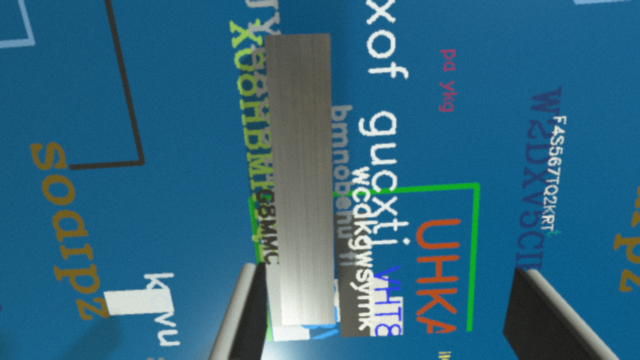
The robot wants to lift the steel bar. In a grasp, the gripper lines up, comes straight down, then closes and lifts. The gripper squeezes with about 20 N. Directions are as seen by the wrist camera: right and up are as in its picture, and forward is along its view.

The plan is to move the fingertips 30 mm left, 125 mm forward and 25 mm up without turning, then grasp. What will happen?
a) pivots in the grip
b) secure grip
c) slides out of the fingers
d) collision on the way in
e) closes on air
b
